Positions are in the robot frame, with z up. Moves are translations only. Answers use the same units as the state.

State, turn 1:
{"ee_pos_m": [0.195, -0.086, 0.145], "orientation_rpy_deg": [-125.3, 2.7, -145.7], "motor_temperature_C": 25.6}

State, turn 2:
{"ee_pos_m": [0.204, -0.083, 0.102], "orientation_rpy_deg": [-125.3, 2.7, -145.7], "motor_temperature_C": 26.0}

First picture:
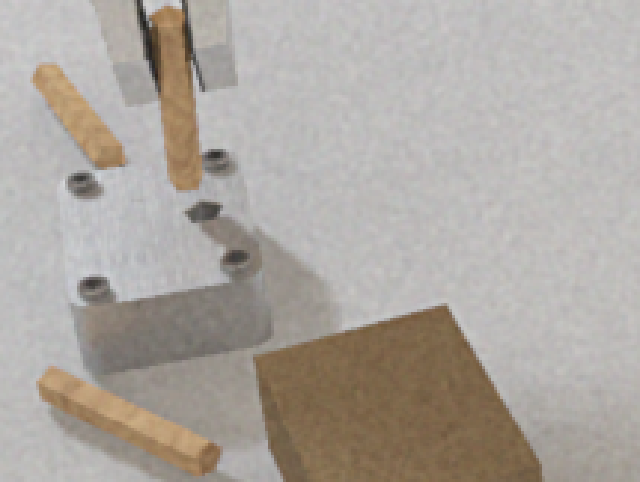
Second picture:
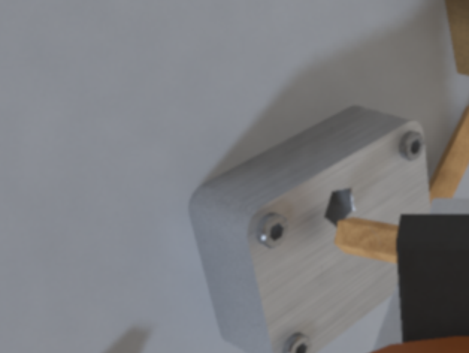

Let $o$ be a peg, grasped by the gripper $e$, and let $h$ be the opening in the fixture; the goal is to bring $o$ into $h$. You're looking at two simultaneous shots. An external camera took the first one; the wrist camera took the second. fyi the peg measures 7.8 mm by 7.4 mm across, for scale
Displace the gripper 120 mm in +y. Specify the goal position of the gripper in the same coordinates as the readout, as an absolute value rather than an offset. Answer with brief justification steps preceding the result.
Now at [0.204, -0.083, 0.102]
Move by [0.000, 0.120, 0.000]
x: 0.204 + 0.000 = 0.204
y: -0.083 + 0.120 = 0.037
z: 0.102 + 0.000 = 0.102
Answer: [0.204, 0.037, 0.102]
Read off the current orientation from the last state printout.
[-125.3, 2.7, -145.7]
